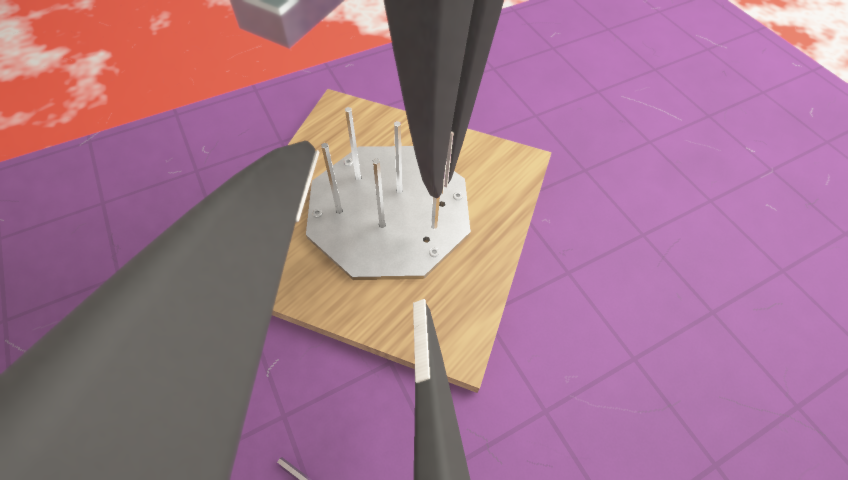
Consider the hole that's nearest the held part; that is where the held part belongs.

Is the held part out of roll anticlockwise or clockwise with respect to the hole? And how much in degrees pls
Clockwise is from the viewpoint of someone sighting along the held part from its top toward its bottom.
Hard to tell from this view: probably between 44 degrees clockwise and 2 degrees clockwise. A closer look or another angle would help.

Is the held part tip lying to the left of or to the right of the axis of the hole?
Right

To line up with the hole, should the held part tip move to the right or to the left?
Left

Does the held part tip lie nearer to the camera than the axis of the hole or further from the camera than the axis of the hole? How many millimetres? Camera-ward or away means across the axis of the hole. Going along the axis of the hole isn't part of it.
Nearer, 0.9 mm
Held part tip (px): [434, 226]
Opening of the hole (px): [426, 239]
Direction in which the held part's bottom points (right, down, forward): [-0.02, 0.52, 0.85]
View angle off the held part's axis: 33 degrees
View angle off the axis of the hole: 32 degrees

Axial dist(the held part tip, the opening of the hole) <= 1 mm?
No
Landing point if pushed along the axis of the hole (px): [432, 241]
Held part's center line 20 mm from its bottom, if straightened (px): [436, 200]
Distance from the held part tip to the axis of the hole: 3.2 mm
